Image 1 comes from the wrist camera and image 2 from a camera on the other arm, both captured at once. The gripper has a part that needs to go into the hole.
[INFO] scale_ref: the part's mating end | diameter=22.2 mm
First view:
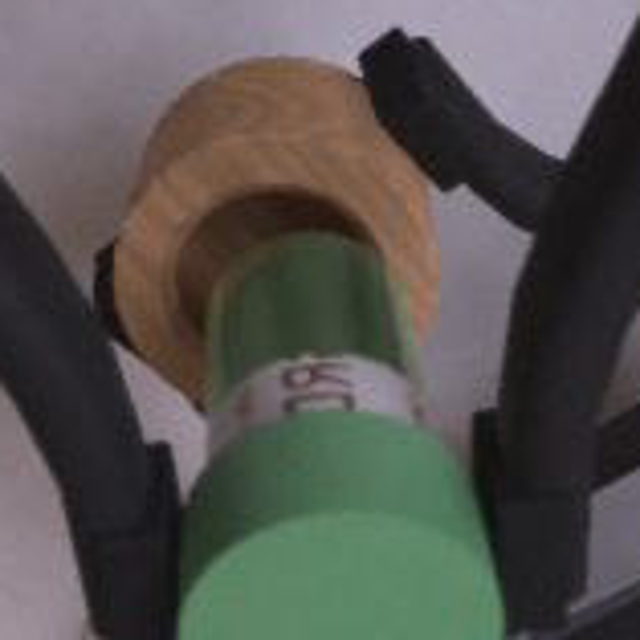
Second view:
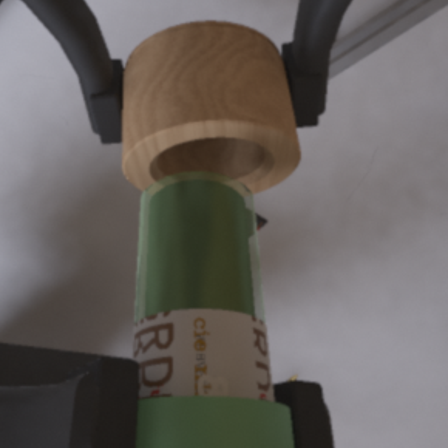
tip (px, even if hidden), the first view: [307, 317]
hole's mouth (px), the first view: [273, 289]
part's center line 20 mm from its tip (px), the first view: [318, 423]
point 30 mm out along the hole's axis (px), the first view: [259, 437]
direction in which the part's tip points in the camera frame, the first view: [-0.02, -0.62, 0.79]
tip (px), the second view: [196, 197]
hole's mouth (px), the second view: [211, 167]
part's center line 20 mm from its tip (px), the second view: [199, 301]
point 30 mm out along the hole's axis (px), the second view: [225, 323]
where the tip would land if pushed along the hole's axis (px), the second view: [194, 164]
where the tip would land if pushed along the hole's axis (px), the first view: [308, 286]
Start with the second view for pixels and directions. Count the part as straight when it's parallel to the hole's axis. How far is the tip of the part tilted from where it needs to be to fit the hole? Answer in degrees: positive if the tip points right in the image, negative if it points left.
+2°
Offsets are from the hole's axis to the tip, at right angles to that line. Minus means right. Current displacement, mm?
3.4 mm
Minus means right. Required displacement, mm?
-3.4 mm
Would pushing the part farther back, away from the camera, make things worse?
No
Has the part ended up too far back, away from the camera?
No
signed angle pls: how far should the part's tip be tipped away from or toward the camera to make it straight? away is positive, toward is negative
-4°
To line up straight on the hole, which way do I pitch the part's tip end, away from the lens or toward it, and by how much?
Toward the lens, 4°
